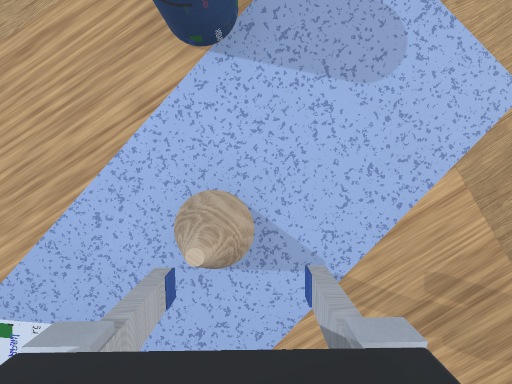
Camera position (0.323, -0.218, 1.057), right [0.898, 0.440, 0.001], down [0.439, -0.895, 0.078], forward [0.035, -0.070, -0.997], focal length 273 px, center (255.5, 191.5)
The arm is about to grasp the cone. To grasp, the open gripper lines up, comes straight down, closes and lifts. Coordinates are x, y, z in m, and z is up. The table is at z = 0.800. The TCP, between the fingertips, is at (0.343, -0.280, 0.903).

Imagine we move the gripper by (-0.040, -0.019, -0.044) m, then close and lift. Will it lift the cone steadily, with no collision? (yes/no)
yes
